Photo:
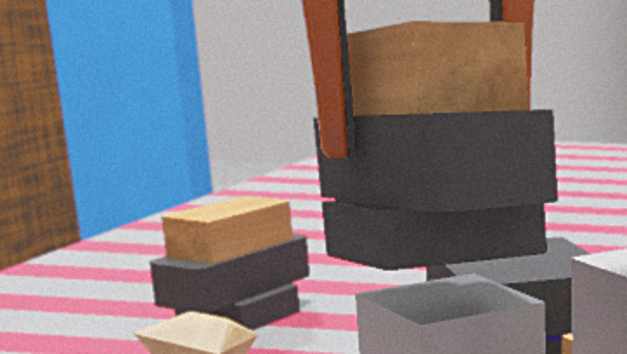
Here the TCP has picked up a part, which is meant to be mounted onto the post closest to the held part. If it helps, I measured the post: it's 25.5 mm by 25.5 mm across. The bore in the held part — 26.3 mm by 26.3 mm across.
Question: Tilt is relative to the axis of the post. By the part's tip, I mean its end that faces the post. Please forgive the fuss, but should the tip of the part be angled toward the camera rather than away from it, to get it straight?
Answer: No
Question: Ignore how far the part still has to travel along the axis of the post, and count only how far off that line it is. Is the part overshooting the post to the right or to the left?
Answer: left
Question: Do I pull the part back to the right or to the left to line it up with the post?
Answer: right
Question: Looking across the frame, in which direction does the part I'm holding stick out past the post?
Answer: To the left.
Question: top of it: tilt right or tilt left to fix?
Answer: right
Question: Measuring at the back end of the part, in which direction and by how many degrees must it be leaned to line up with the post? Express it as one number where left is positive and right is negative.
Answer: -2°
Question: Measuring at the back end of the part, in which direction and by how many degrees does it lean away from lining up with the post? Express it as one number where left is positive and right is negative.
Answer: +2°
